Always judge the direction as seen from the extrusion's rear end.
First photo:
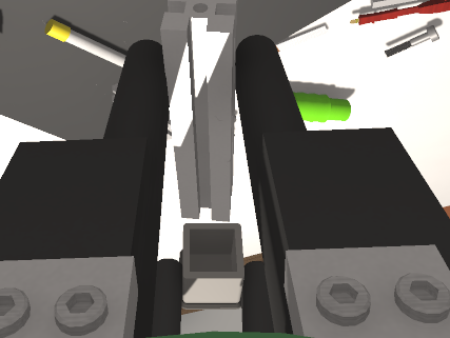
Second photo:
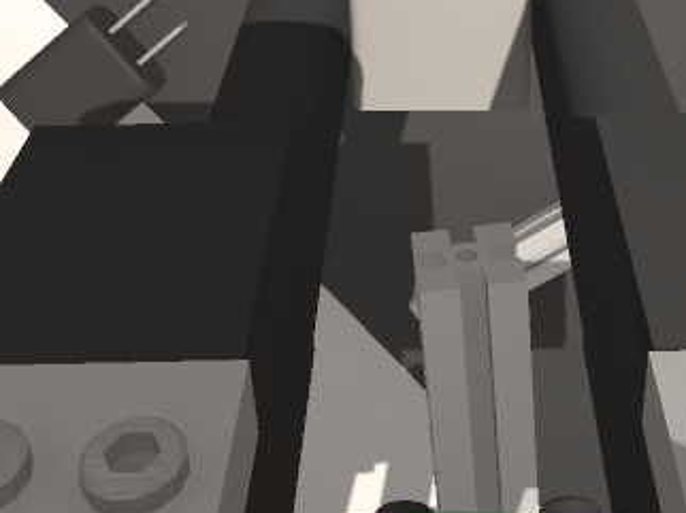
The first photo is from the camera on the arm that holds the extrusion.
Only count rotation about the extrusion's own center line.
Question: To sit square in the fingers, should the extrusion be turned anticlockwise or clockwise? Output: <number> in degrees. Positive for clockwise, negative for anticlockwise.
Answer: -8.1
